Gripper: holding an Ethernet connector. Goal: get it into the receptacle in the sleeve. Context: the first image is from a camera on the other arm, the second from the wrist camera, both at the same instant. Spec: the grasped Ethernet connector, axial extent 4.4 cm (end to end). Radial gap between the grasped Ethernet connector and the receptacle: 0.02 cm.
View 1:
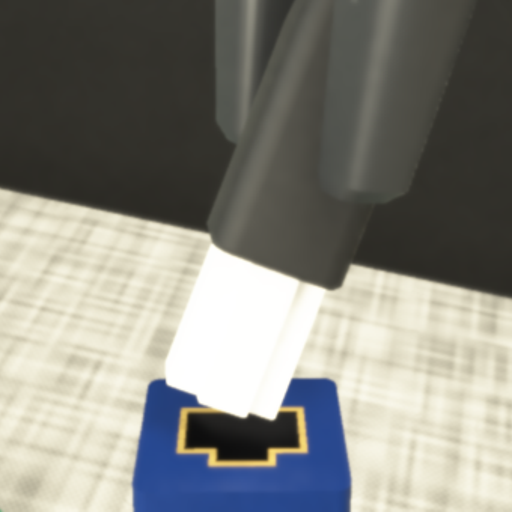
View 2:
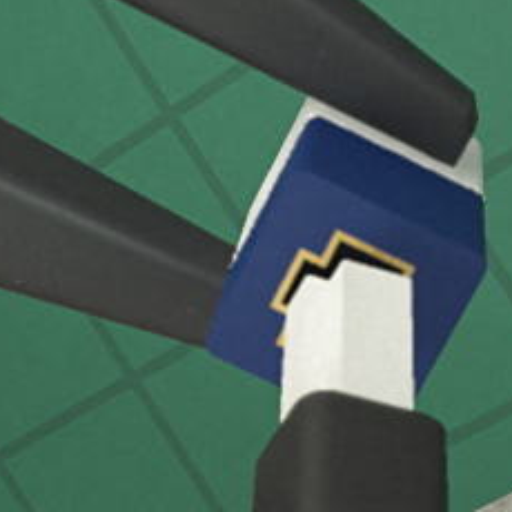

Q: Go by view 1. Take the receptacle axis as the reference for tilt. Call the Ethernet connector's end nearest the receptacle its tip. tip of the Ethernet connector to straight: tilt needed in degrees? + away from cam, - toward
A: +14°
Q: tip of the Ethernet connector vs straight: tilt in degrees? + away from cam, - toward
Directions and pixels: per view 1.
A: -14°
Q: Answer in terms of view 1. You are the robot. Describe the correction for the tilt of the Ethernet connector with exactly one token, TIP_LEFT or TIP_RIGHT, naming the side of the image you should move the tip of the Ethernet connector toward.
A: TIP_RIGHT
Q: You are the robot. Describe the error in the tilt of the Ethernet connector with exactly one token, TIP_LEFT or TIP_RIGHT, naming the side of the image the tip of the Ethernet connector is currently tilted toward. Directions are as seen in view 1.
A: TIP_LEFT
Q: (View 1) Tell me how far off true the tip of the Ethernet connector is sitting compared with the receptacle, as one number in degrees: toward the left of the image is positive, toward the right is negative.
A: 21°
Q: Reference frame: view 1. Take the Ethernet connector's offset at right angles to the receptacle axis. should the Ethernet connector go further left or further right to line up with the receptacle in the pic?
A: further right
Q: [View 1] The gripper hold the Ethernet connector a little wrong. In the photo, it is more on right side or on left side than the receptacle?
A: Left side
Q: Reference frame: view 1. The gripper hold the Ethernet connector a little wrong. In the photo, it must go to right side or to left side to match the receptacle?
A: Right side
